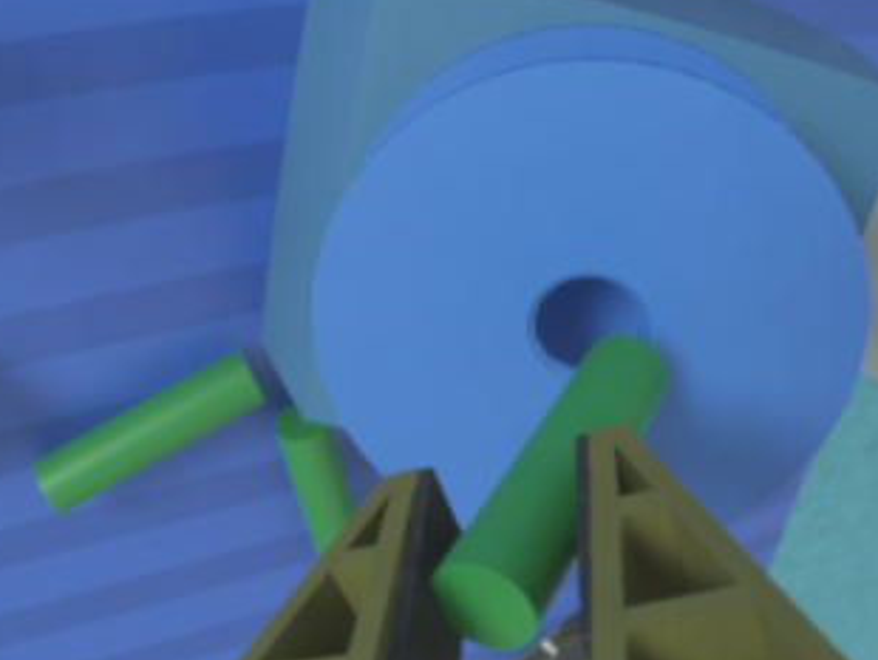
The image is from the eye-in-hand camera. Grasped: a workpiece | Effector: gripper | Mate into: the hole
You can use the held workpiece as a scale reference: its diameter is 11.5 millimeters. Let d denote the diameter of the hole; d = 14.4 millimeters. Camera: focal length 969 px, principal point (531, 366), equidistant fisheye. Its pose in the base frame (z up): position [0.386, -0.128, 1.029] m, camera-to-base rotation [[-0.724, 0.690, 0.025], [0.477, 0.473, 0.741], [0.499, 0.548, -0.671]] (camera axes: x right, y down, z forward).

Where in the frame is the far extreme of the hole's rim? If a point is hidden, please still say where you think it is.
(592, 374)

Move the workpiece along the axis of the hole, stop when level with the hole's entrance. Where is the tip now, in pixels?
(625, 359)

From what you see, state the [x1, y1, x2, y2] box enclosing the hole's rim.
[534, 280, 642, 374]

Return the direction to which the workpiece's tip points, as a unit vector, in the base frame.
[-0.59, 0.53, -0.61]

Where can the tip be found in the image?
(626, 372)

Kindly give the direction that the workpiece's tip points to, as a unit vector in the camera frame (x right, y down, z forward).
[0.38, -0.49, 0.79]

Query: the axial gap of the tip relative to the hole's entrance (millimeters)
3.5

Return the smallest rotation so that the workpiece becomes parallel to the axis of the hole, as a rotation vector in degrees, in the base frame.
[-12, -17, -3]

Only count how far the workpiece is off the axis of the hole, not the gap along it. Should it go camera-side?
Yes.

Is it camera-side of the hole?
No.

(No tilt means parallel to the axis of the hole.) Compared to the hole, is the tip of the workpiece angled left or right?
Right.

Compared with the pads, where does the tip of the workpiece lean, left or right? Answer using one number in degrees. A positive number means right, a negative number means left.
20

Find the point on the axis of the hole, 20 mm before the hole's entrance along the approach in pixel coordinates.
(591, 411)

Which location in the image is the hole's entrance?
(588, 328)
